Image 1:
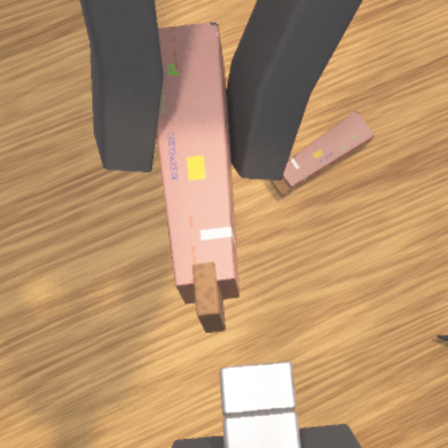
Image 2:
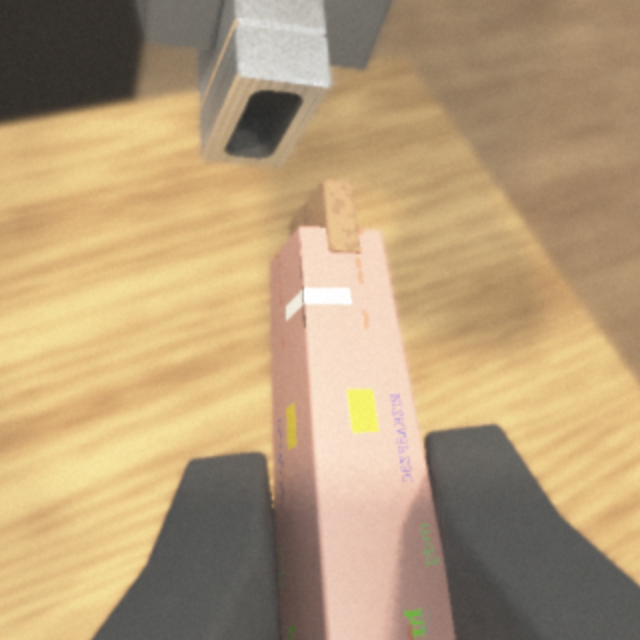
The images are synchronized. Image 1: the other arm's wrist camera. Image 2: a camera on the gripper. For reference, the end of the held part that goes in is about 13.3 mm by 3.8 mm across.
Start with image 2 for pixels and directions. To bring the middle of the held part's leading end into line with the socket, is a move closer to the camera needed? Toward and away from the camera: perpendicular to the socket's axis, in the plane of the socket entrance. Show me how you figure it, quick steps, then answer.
Image 2: leading end at [319, 203], socket at [262, 126]
Image 1: leading end at [212, 323], socket at [256, 373]
Let g be the gap along the axis, d the offset away from image 2's camera, and s the offset to the right in image 2
s ≈ 6.1 mm
In image 2 it looks 9.5 mm out along the axis: 0.86 g + 0.51 d - 0.02 s = 9.5
In image 1 it looks 9.1 mm out along the axis: 0.99 g - 0.14 d + 0.05 s = 9.1
Solving: g = 9.3 mm, d = 3.1 mm
=> Yes
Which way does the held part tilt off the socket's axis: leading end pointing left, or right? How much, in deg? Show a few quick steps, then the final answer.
Leading end at [319, 203]
30 mm back along its center line: [345, 459]
If it were straight, that would be at [339, 458]
The difference has a component of 5.7 px right
At about 9.42 px/mm, that's 5.7 / 9.42 = 0.6 mm
Its tail end leans asin(0.6 / 30) = 1° that way, so its leading end points left
=> Left, 1°
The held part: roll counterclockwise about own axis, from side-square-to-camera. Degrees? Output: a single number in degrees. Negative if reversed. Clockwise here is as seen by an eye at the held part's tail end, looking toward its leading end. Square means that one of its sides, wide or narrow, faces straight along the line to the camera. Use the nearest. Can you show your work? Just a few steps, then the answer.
Across its leading end, its midline runs from [304, 202] to [333, 204]
Square to the camera, that would run from [304, 204] to [334, 201]
So it's rolled about 22° clockwise
=> -22
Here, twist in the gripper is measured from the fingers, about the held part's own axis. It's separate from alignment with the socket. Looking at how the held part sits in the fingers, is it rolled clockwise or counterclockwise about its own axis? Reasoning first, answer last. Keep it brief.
Across its leading end, its midline runs from [304, 202] to [333, 204]
Square in the fingers, that would run from [304, 204] to [334, 201]
So it's rolled about 22° clockwise
=> Clockwise
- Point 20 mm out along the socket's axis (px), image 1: [246, 259]
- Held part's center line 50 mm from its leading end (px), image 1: [188, 78]
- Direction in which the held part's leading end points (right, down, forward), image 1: [0.12, 0.93, -0.34]
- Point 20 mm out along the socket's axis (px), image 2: [271, 281]
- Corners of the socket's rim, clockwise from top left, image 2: [255, 90], [303, 95], [268, 158], [224, 154]
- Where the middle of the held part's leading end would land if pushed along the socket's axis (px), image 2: [313, 135]
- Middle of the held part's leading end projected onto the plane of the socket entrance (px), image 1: [215, 378]
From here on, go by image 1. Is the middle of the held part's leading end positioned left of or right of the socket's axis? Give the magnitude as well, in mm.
Left, 6.7 mm
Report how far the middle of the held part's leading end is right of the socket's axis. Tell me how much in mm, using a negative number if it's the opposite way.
-6.7
